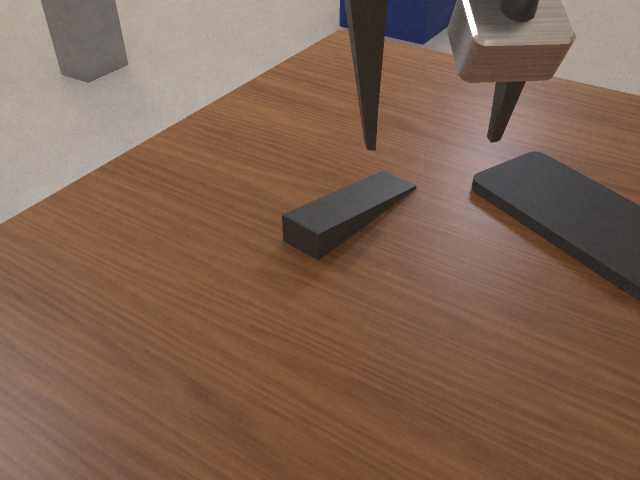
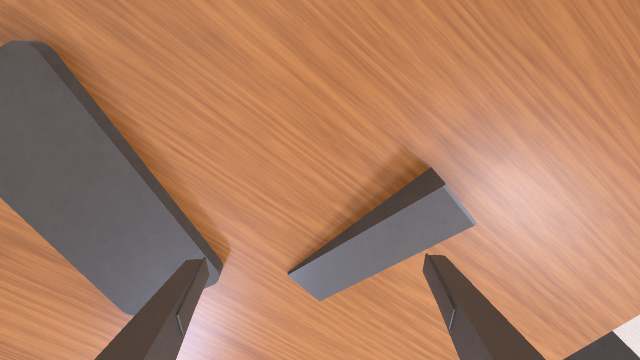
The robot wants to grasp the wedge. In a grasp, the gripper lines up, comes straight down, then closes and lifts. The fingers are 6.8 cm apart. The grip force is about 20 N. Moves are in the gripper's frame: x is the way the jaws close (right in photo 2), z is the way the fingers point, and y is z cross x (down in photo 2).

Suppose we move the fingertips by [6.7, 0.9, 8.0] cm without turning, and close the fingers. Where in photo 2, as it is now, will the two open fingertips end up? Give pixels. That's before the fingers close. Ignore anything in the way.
[374, 179] and [494, 177]

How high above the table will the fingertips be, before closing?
0.5 cm

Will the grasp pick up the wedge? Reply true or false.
false
